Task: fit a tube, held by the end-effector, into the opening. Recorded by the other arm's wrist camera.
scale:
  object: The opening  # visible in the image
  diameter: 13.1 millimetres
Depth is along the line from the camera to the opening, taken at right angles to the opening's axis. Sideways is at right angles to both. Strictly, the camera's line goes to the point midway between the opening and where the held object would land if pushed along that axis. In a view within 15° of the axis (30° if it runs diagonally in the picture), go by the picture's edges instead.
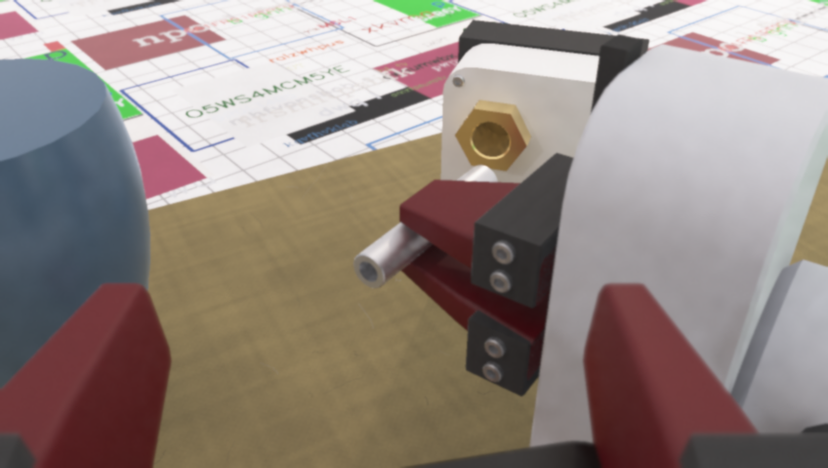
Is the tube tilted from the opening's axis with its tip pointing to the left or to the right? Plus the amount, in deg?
Right, 16°

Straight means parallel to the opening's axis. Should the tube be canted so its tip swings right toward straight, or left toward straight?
Left

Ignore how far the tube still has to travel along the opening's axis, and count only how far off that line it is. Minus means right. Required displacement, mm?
4.0 mm

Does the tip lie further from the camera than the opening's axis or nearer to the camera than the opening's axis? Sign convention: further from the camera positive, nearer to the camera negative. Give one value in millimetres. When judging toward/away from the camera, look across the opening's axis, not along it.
-3.8
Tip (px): (483, 180)
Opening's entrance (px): (490, 140)
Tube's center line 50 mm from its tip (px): (385, 257)
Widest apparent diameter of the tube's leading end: 33 px
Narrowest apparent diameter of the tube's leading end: 25 px
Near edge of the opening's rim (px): (498, 125)
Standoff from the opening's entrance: 29.6 mm
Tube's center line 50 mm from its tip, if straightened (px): (434, 277)
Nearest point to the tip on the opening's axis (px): (467, 183)
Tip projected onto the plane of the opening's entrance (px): (505, 137)
